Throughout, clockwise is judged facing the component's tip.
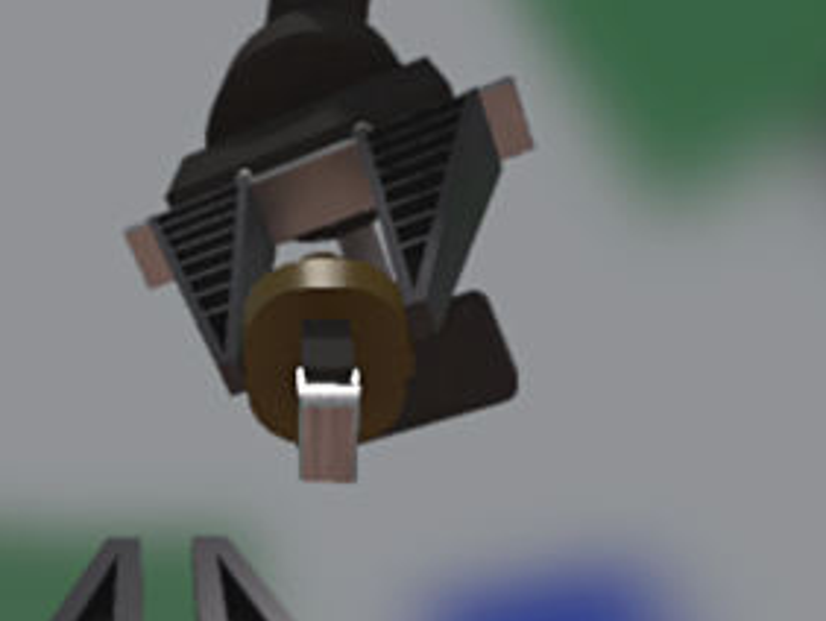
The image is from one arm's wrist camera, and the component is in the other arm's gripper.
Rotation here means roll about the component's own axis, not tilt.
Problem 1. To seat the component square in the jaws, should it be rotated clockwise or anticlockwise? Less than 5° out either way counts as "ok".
Anticlockwise
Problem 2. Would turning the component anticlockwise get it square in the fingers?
Yes
